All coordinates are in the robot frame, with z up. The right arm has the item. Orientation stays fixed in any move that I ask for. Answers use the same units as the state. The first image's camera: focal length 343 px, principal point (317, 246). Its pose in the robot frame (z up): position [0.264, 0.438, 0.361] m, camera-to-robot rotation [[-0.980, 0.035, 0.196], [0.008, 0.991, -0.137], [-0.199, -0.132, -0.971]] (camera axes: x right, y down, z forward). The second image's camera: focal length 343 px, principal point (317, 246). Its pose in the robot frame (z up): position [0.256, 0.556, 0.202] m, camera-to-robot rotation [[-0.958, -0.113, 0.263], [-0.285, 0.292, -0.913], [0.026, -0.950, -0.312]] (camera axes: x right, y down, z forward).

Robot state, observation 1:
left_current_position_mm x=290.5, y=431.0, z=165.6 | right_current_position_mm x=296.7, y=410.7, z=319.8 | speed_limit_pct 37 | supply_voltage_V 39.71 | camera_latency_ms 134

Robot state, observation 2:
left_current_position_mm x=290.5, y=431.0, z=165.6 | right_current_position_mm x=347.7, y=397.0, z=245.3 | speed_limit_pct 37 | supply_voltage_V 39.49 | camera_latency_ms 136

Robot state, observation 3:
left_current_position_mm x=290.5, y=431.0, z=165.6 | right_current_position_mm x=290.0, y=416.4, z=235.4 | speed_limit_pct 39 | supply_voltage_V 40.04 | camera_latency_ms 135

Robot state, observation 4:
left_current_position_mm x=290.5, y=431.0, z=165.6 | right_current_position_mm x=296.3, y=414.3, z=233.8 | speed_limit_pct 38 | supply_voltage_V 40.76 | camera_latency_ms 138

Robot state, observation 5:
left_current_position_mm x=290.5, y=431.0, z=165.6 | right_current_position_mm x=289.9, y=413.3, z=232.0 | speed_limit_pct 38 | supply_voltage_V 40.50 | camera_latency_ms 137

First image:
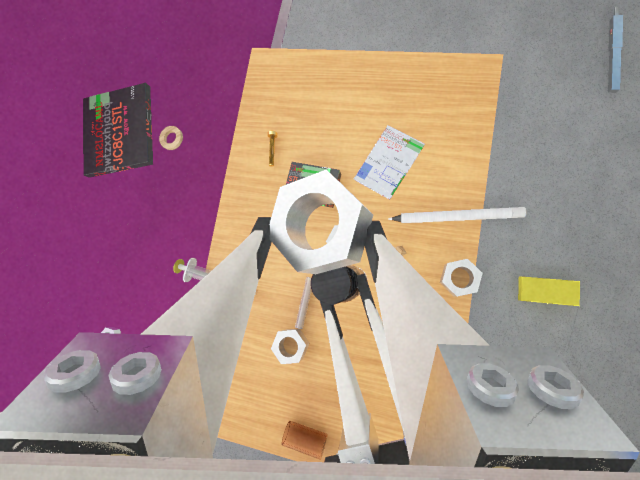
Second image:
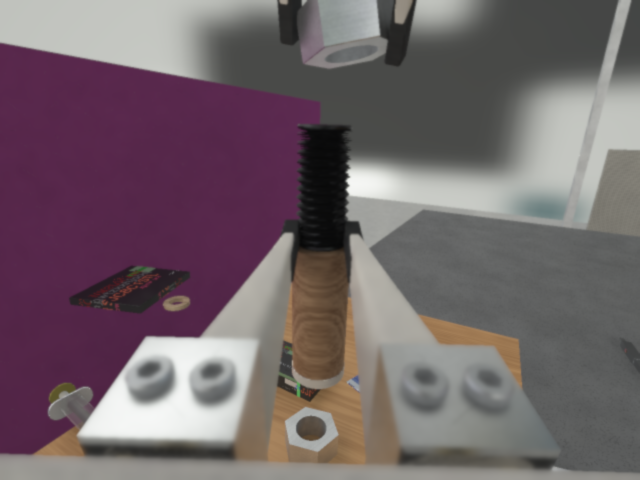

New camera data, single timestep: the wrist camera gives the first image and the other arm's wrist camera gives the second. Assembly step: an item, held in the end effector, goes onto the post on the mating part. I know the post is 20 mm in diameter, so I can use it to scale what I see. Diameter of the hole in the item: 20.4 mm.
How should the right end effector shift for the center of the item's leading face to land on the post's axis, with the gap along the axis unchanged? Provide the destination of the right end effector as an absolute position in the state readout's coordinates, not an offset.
x=293.4, y=434.9, z=231.1

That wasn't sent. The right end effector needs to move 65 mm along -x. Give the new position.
x=224.9, y=413.3, z=232.0
